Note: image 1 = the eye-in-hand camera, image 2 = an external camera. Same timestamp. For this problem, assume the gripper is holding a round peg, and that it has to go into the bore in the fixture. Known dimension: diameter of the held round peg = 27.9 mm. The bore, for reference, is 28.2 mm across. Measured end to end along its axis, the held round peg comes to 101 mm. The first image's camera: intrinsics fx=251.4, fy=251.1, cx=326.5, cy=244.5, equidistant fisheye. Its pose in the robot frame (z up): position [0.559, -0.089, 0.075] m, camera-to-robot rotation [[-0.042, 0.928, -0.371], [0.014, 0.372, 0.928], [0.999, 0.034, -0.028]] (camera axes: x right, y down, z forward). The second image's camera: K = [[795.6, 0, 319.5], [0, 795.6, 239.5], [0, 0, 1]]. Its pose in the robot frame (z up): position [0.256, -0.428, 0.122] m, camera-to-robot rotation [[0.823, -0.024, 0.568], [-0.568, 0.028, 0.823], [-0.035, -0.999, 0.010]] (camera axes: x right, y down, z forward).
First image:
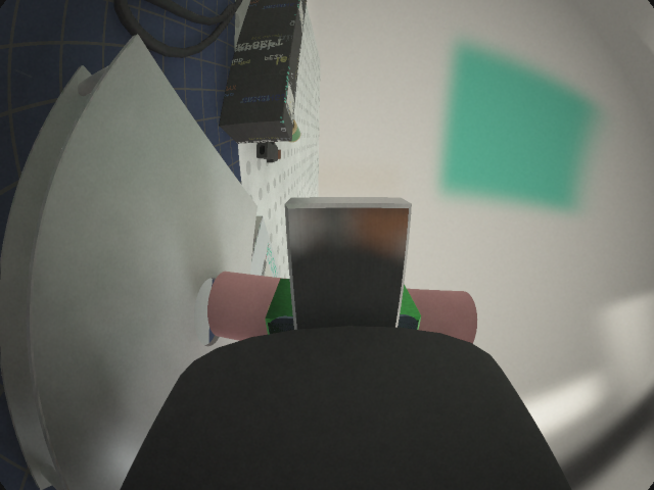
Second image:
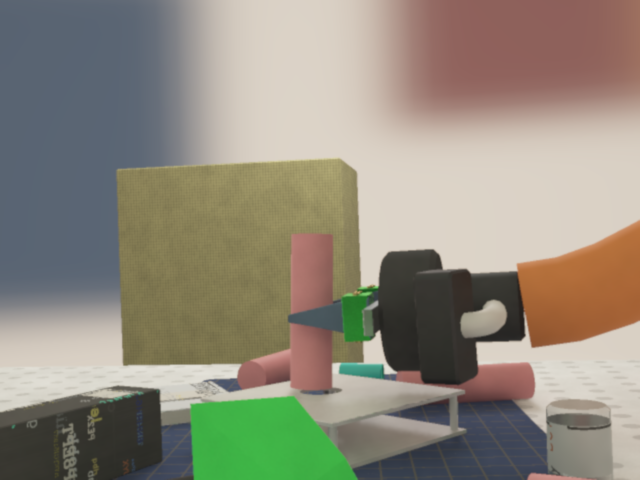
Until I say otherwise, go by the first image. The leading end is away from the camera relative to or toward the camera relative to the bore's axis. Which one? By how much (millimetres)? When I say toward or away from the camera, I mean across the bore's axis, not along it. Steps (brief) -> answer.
The first image: leading end at [223, 303], bore at [211, 312]
The second image: leading end at [311, 386], bore at [321, 390]
Let g be the gap along the axis, d the offset away from the first image's camera, and s the offset downward in the first image
s ≈ -4.0 mm
In the first image it looks 4.6 mm out along the axis: 0.89 g + 0.45 d + 0.01 s = 4.6
In the second image it looks -6.4 mm across the axis (right is positive): -0.64 d + 0.77 s = -6.4
Solving: g = 2.6 mm, d = 5.2 mm
So: away, 5.2 mm
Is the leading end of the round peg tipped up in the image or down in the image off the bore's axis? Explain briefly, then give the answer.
Leading end at [223, 303]
50 mm back along its center line: [342, 319]
If it were straight, that would be at [343, 312]
The difference has a component of 6.8 px down in the image
At about 2.52 px/mm, that's 6.8 / 2.52 = 2.7 mm
Its back end leans asin(2.7 / 50) = 3° that way, so its leading end points up in the image
So: up
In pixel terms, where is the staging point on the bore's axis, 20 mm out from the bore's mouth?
[257, 317]
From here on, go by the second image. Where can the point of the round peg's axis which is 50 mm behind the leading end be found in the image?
[311, 311]
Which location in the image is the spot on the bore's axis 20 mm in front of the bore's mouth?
[320, 360]
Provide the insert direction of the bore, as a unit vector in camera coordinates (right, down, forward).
[0.04, 1.00, -0.01]
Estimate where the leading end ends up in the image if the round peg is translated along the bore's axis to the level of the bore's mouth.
[311, 390]
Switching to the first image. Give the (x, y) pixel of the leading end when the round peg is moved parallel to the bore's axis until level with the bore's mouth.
[217, 303]
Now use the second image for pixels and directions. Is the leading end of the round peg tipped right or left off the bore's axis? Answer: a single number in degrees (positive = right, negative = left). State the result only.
-2
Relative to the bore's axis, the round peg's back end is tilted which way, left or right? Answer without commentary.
right
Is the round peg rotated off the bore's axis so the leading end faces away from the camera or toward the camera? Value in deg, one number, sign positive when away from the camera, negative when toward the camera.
-2
